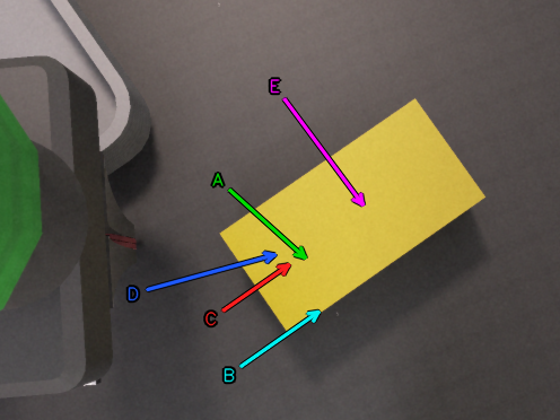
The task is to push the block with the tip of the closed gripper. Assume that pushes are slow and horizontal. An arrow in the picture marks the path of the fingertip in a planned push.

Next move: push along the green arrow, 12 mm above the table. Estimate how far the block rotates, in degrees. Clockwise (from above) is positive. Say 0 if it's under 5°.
-33
